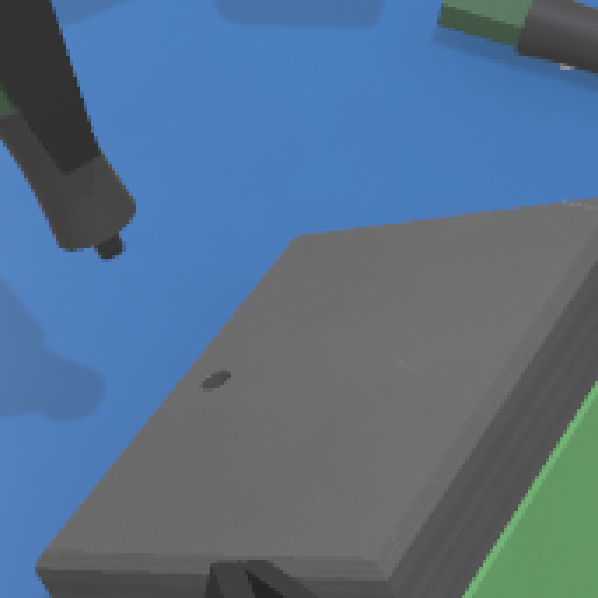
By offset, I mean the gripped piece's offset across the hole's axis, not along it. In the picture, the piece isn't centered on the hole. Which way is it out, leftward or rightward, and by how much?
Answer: Leftward, 3.6 mm
